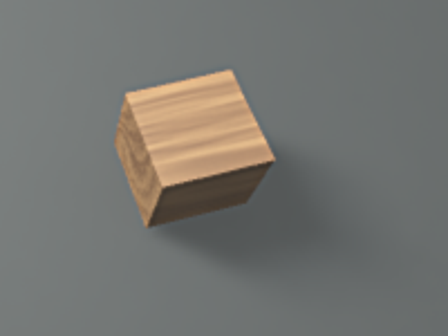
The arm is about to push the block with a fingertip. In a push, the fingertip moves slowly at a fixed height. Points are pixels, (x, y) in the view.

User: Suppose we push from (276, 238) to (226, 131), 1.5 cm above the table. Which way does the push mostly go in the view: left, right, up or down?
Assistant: up

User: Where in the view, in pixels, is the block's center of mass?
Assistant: (187, 150)

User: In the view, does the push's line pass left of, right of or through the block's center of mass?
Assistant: Right of it

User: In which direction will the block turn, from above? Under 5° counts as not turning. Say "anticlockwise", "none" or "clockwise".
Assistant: anticlockwise
